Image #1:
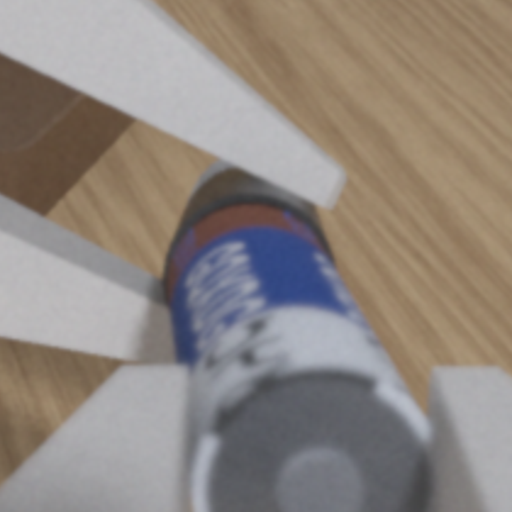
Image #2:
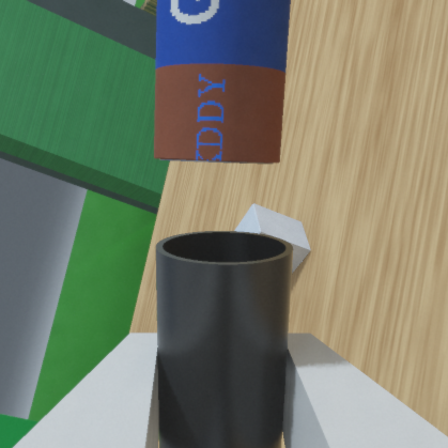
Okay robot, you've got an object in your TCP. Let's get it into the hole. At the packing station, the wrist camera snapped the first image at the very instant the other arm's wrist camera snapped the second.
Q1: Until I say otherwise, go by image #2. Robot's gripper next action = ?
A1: Swing the object's tail end 7° towards the camera, pivoting on its tip. Move the object 2 mm right and 1 mm away from the camera. Then slide it straight in.
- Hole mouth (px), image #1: (249, 280)
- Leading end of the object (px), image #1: (249, 284)
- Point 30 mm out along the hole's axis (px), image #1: (249, 321)
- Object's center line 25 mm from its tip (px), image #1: (267, 338)
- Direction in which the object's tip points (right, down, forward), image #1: [-0.09, -0.28, 0.96]
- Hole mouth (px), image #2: (224, 245)
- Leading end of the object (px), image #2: (216, 162)
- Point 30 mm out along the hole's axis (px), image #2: (227, 62)
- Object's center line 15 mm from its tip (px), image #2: (220, 66)
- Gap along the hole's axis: 15 mm
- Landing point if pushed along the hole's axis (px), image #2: (215, 247)
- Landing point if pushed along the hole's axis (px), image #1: (249, 267)
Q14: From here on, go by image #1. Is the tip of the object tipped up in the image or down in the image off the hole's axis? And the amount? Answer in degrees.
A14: 5° up
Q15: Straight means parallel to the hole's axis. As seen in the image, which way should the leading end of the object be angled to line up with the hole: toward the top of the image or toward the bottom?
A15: bottom
